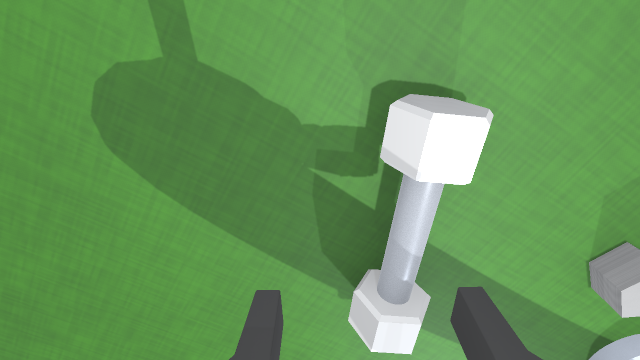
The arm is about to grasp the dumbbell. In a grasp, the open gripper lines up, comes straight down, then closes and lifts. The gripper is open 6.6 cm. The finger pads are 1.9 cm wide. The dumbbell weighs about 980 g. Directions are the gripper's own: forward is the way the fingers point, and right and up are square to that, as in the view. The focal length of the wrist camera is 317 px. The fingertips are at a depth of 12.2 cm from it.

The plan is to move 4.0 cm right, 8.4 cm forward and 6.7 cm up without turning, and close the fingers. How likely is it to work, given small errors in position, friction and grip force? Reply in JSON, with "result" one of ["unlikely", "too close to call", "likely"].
{"result": "unlikely"}

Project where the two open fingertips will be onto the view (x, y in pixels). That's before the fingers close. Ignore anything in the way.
[365, 86] and [490, 83]
